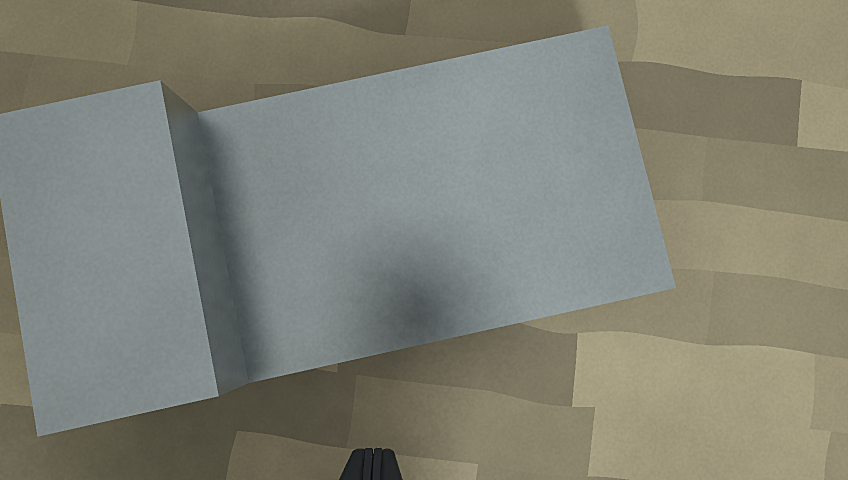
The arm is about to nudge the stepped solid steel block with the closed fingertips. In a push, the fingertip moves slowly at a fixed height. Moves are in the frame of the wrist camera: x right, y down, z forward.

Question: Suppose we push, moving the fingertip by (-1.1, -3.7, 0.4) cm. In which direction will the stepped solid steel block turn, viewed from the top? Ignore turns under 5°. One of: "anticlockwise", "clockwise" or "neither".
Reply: neither
